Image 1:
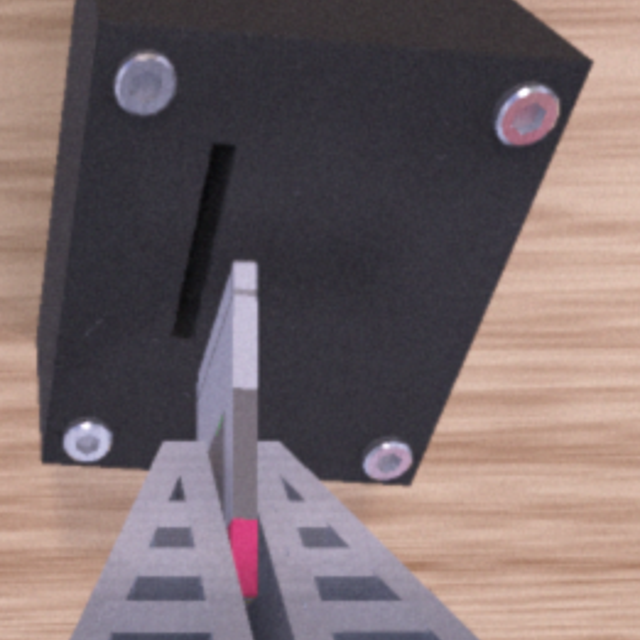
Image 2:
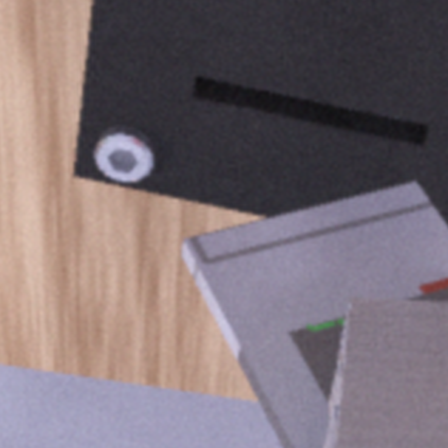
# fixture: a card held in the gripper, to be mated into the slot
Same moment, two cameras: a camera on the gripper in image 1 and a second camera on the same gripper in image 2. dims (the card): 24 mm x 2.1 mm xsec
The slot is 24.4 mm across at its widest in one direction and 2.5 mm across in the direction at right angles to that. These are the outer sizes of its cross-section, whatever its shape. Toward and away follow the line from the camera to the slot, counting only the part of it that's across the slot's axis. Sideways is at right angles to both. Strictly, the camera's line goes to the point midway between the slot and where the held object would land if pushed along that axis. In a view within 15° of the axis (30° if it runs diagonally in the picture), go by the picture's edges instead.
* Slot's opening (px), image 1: (202, 248)
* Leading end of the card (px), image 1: (224, 323)
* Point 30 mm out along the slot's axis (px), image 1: (248, 398)
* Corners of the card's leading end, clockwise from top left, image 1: (233, 259), (256, 260), (216, 374), (198, 373)
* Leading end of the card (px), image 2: (300, 215)
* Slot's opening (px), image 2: (310, 112)
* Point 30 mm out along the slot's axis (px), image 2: (286, 318)
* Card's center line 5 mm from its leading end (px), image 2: (323, 253)
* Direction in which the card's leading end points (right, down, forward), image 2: [-0.37, -0.76, 0.54]
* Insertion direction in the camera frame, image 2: [0.15, -0.73, 0.67]
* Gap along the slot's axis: 16.3 mm
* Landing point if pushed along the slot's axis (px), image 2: (312, 113)
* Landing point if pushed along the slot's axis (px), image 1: (201, 249)
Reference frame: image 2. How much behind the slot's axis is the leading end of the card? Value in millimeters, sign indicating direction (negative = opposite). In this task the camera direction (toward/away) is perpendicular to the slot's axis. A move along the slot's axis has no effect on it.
0.0
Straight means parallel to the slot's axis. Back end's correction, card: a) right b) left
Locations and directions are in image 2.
b
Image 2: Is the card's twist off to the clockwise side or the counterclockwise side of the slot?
counterclockwise
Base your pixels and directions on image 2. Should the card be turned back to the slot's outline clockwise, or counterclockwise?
clockwise
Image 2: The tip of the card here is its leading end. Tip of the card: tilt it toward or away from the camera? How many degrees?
Away, 7°
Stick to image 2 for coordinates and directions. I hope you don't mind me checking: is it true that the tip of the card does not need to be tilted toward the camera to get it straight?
Yes
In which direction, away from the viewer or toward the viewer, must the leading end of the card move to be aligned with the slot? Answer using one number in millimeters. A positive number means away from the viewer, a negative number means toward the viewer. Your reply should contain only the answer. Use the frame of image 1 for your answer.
-0.1
